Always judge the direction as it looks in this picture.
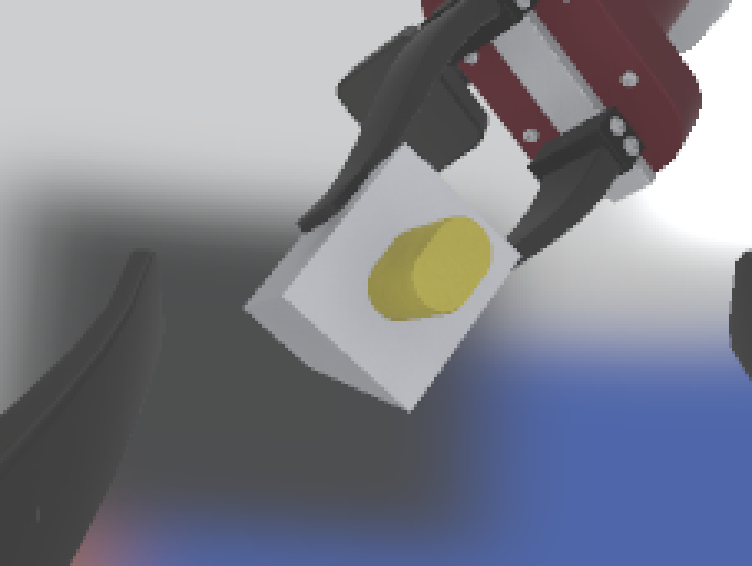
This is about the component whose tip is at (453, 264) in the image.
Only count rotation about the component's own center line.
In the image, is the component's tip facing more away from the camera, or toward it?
toward
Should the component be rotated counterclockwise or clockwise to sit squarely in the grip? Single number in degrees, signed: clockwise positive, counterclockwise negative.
8.5
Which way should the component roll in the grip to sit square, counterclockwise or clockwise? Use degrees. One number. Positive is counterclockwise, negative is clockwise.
-8.5
